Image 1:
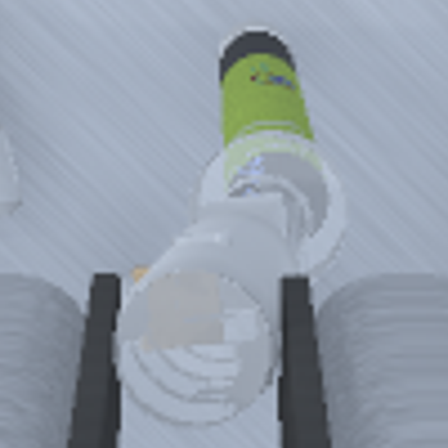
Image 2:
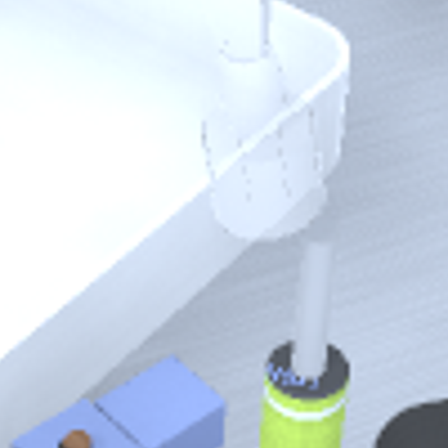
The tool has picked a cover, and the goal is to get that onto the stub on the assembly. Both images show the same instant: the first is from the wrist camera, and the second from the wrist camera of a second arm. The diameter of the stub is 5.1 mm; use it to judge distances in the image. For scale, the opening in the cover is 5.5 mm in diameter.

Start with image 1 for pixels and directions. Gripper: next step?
Swing the cover's rear end 3.4° right and 9.8° away from the camera, pivoting on its leading end. Move the cover 1 mm right and 8 mm away from the camera. Then guide it straight on.
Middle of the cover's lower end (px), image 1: (273, 204)
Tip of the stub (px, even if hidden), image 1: (287, 262)
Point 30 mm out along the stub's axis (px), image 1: (300, 351)
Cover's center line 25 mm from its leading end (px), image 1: (260, 227)
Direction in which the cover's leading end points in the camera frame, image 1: [0.05, -0.03, 1.00]
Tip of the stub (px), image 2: (322, 231)
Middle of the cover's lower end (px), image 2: (269, 202)
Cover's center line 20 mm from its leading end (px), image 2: (252, 93)
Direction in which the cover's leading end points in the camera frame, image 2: [0.06, 0.84, 0.55]
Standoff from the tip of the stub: 4 mm
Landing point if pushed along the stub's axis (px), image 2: (267, 225)
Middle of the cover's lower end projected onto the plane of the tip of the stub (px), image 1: (271, 194)
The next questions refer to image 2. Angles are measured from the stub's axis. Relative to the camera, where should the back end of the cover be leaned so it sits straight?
Away from the camera
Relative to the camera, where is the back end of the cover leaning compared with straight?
Toward the camera
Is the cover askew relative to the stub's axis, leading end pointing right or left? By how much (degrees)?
10.2° right
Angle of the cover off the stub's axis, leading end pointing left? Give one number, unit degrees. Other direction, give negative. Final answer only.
-10.2
